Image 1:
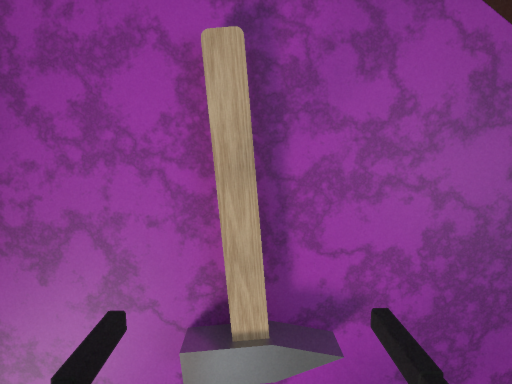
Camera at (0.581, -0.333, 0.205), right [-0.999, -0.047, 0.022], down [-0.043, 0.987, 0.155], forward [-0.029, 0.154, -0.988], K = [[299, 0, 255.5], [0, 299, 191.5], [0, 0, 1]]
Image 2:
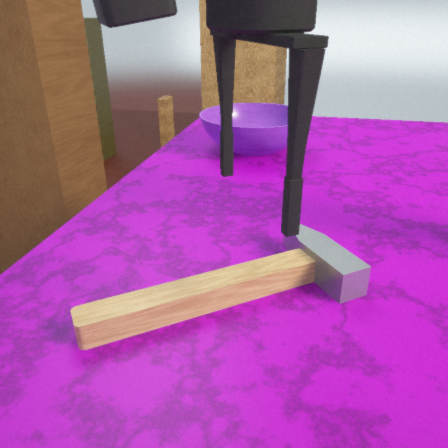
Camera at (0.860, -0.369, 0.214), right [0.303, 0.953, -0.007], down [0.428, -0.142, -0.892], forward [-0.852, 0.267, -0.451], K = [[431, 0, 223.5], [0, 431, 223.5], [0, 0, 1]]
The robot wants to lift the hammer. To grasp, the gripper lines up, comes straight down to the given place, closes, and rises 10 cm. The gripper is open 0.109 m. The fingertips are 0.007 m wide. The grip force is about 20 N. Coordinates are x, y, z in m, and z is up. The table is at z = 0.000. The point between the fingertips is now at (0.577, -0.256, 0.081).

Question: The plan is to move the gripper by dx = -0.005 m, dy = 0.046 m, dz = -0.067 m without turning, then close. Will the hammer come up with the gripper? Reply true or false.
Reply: true
